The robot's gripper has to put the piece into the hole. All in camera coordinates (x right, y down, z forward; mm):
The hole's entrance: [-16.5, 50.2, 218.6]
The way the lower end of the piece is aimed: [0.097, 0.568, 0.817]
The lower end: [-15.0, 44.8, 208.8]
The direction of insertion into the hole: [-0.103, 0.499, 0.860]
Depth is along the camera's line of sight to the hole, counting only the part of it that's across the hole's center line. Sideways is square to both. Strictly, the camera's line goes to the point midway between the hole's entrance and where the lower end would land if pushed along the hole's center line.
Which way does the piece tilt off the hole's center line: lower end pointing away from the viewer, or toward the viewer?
toward
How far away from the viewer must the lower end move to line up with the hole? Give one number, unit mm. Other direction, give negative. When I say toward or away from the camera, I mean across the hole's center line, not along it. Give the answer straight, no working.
0.2
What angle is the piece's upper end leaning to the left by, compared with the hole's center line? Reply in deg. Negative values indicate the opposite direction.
12
